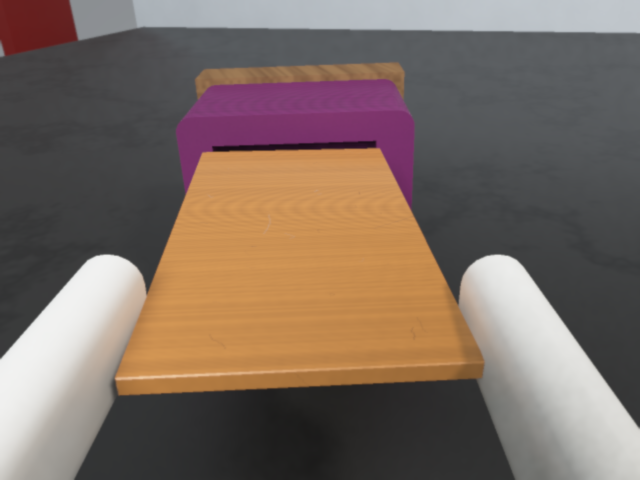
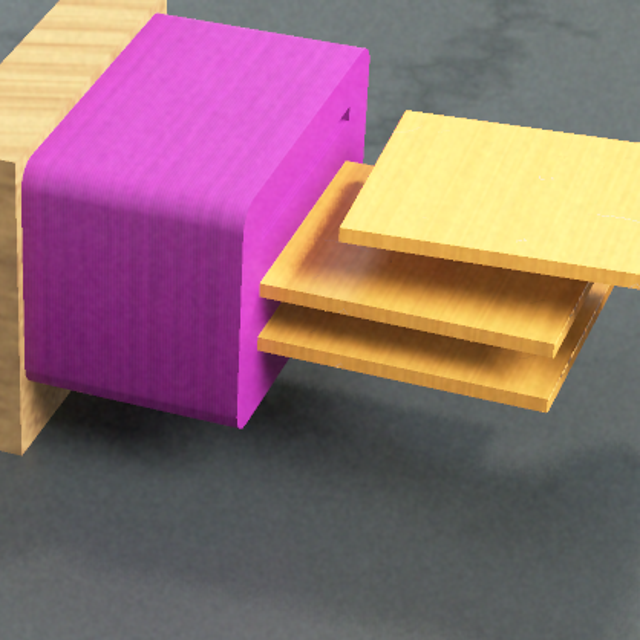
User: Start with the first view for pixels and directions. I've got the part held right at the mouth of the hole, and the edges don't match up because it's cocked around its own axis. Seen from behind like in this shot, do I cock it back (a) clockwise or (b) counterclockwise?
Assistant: b
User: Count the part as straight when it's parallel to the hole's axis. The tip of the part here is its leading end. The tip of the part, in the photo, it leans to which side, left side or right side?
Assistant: left
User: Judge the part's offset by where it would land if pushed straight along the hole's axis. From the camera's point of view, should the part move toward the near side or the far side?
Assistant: Toward the far side.
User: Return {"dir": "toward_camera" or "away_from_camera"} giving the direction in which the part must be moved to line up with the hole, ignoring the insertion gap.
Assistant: {"dir": "away_from_camera"}
